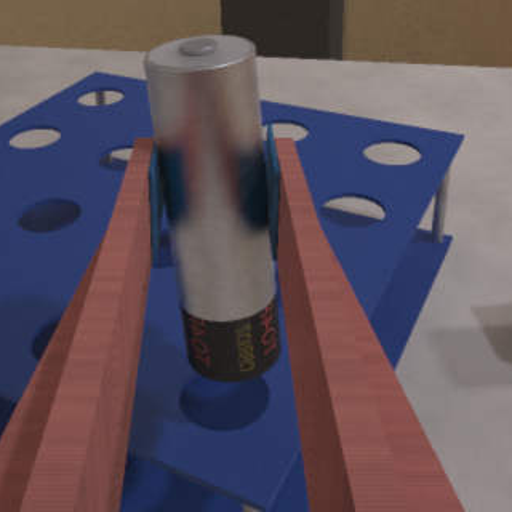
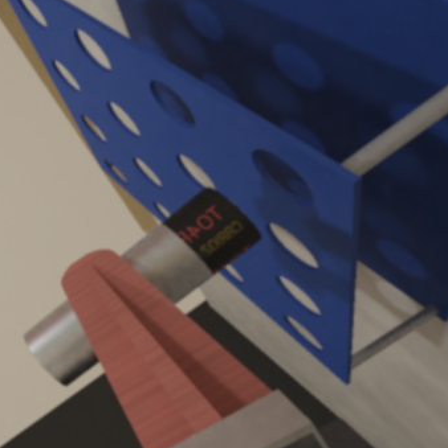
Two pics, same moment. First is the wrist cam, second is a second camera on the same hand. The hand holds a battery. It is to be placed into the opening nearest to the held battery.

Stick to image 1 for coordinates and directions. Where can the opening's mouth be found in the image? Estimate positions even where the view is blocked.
(224, 394)

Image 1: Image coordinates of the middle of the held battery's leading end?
(234, 350)

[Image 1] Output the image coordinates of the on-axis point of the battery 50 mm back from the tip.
(210, 147)

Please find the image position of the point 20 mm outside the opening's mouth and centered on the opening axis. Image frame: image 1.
(220, 328)

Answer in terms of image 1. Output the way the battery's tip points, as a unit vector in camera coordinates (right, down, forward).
[0.10, 0.92, 0.39]

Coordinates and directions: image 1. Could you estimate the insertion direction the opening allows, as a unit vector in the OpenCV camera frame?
[0.04, 0.90, 0.43]

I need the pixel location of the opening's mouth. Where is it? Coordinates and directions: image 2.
(281, 177)

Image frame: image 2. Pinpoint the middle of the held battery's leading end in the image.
(233, 212)

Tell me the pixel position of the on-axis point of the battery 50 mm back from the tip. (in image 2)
(94, 321)

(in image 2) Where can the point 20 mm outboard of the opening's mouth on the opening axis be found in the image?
(221, 222)

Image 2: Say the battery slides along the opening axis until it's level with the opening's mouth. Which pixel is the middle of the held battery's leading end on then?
(285, 173)

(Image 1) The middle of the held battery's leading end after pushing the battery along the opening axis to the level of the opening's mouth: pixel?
(236, 406)

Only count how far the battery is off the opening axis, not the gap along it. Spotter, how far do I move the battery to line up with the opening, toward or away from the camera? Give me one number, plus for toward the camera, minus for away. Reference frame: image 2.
-5 mm

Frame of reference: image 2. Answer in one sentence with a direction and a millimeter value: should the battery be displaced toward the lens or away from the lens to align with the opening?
It should be displaced 5 mm away from the lens.

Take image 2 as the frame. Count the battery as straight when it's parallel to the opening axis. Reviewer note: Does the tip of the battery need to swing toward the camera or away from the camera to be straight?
The tip needs to swing 4.1° away from the camera.

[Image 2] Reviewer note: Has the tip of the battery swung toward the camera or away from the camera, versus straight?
The tip has swung 4.1° toward the camera.

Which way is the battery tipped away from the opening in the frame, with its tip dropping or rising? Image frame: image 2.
rising

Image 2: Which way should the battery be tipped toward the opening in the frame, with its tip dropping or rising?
dropping
